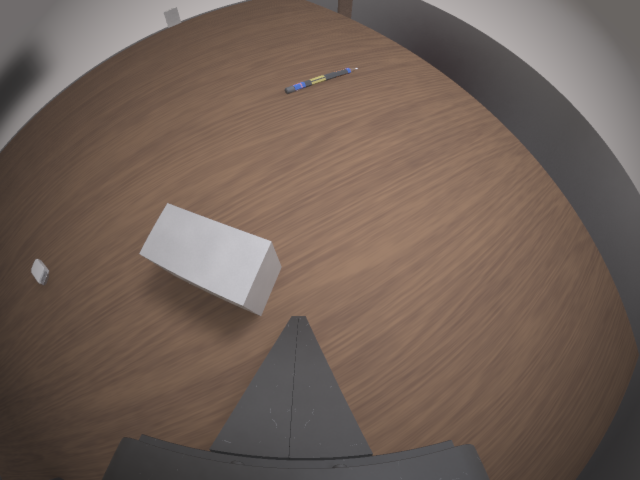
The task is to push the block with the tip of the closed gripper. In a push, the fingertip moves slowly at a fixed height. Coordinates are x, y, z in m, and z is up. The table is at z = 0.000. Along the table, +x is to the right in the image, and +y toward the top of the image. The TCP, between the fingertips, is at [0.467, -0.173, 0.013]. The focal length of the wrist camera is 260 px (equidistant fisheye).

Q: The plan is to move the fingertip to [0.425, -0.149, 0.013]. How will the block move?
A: It slides along with almost no turn.
